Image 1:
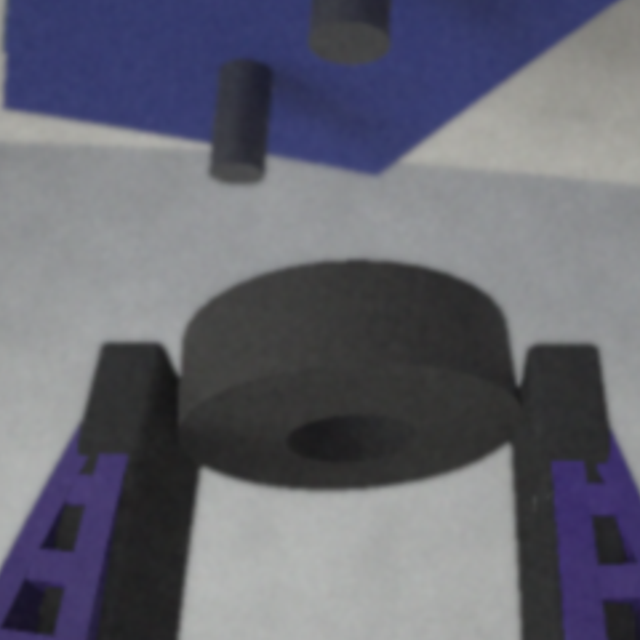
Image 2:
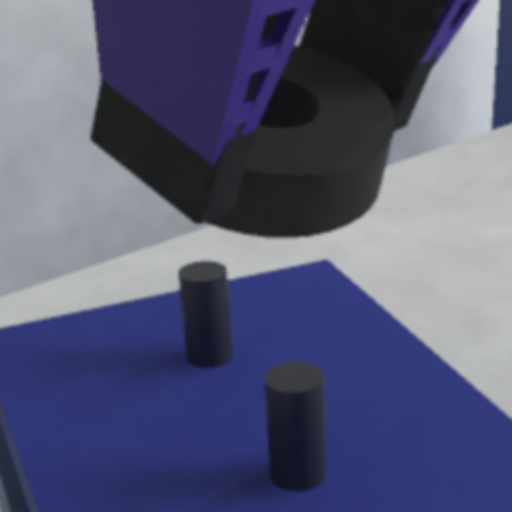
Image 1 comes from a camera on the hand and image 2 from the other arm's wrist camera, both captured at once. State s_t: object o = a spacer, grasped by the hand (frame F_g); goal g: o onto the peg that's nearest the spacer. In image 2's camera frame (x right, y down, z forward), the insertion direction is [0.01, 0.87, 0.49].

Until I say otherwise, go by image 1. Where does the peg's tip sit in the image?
(349, 44)

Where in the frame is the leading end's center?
(345, 348)

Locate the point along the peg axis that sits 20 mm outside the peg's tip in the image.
(342, 202)

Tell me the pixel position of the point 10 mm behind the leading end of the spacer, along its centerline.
(351, 435)

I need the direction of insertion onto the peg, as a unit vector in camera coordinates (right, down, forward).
[0.00, -0.97, 0.25]

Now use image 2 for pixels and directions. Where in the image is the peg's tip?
(294, 376)

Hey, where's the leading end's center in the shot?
(263, 164)

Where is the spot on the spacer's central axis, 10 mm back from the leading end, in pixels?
(271, 104)

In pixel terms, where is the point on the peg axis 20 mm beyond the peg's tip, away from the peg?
(289, 264)

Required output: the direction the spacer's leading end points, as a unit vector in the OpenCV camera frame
[-0.17, 0.71, 0.69]

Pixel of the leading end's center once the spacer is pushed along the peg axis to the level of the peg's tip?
(274, 371)

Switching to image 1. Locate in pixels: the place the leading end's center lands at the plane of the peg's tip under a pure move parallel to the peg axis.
(354, 60)

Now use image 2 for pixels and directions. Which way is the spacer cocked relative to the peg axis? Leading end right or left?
left

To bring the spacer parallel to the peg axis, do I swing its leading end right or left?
right

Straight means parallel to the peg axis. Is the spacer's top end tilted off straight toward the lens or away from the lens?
Toward the lens, 15.3 degrees.

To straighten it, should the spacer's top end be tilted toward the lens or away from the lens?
Away from the lens, 15.3 degrees.

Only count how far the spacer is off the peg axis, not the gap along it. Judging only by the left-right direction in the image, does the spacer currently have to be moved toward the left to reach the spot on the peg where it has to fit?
No

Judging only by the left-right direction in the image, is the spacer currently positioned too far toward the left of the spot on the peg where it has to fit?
Yes

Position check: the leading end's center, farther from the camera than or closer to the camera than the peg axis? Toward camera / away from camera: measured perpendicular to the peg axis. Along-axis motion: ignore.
farther

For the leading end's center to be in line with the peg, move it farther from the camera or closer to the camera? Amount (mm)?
closer, 2.1 mm
